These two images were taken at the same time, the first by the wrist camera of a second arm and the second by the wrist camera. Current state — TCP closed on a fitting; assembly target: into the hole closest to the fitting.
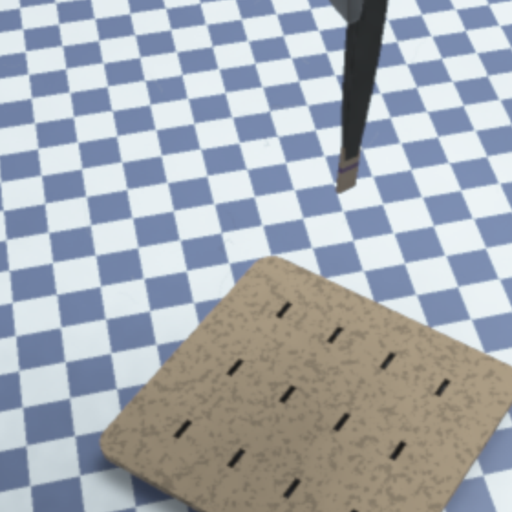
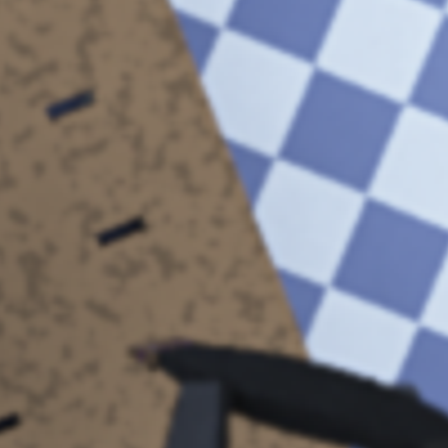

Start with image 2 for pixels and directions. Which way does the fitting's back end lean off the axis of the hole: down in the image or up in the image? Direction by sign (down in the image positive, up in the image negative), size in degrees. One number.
-4
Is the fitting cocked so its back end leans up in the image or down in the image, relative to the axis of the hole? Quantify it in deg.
4 deg up
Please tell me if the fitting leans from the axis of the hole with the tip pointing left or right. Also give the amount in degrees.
12 deg left
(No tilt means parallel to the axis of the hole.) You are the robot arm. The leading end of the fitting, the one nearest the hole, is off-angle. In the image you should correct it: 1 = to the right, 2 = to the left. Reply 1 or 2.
1
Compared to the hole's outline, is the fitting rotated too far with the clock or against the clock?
with
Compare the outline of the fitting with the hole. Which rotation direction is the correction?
Counterclockwise
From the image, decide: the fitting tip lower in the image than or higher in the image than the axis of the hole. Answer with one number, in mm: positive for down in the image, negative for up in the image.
4.2
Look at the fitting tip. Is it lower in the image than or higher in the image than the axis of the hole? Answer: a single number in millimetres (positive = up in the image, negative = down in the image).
-4.2
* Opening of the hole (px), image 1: (335, 335)
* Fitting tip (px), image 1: (345, 189)
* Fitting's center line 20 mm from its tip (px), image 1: (356, 99)
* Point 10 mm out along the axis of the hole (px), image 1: (334, 308)
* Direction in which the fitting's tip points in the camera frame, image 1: [-0.12, 0.67, 0.73]
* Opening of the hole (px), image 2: (121, 231)
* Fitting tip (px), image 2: (153, 346)
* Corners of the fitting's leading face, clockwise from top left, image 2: (126, 345), (178, 335), (180, 346), (127, 357)
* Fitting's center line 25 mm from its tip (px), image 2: (231, 372)
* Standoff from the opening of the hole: 51.0 mm
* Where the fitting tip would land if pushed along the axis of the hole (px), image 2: (127, 268)
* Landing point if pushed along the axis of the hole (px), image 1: (347, 344)
